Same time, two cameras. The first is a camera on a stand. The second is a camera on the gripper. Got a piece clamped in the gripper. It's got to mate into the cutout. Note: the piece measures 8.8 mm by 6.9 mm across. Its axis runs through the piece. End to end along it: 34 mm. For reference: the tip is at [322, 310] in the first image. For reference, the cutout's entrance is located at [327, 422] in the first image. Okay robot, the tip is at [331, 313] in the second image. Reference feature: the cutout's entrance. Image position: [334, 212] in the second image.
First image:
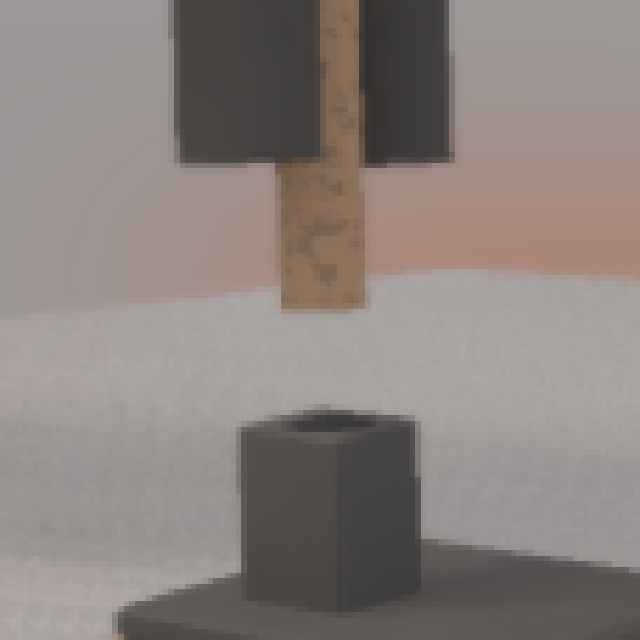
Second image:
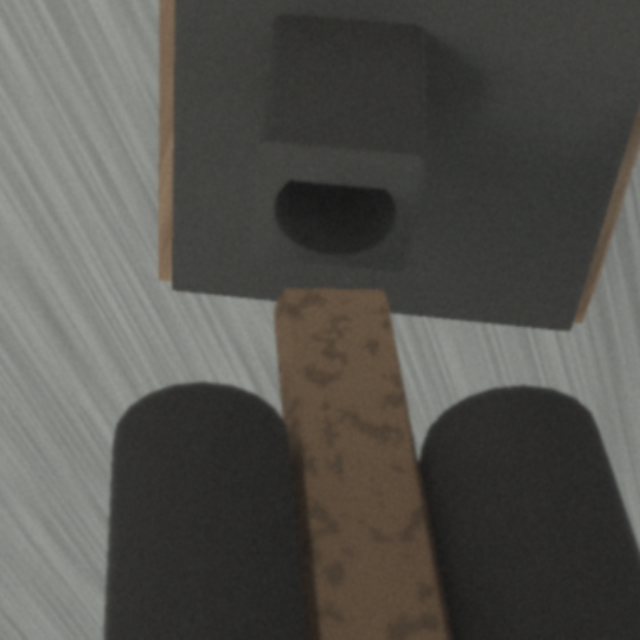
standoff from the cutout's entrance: 11.3 mm
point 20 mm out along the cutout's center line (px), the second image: [322, 407]
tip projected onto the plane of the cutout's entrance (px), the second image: [337, 210]
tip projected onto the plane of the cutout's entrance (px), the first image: [326, 421]

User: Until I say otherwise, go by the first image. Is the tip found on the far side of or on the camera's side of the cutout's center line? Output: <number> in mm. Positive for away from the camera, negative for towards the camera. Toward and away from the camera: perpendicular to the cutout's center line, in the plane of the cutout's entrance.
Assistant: +0.3
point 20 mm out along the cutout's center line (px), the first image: [321, 225]

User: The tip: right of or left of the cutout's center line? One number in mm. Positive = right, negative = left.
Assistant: -0.1
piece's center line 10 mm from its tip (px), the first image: [319, 210]

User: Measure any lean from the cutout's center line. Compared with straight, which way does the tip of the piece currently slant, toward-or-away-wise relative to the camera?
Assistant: Toward the camera

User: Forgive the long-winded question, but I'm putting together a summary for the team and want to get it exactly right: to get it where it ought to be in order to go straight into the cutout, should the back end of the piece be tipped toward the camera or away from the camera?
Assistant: Toward
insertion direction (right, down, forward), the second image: [0.13, -0.65, 0.75]
